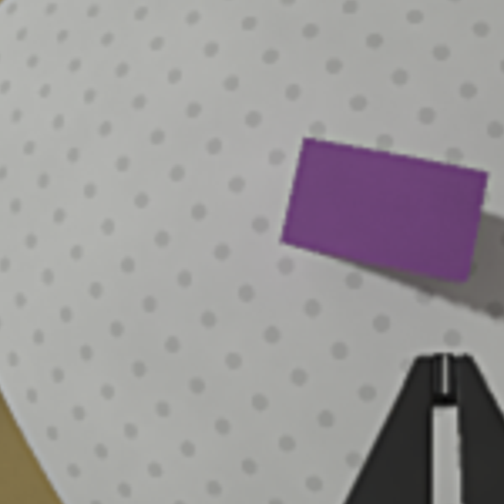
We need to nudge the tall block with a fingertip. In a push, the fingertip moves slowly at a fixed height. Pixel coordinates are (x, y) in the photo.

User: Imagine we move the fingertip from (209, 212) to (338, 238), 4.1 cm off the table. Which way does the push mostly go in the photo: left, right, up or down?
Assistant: right

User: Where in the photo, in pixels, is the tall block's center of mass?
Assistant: (393, 221)

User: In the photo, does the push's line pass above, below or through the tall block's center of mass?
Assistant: Below it

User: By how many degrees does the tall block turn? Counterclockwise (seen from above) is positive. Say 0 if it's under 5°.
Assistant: 28
